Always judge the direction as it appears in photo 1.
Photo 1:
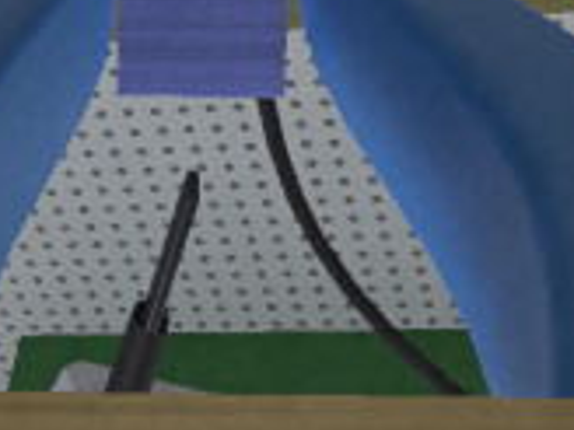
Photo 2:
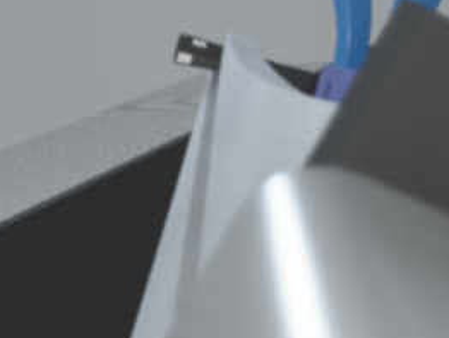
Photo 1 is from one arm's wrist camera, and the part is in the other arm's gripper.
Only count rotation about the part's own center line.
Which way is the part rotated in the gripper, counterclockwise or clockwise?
clockwise
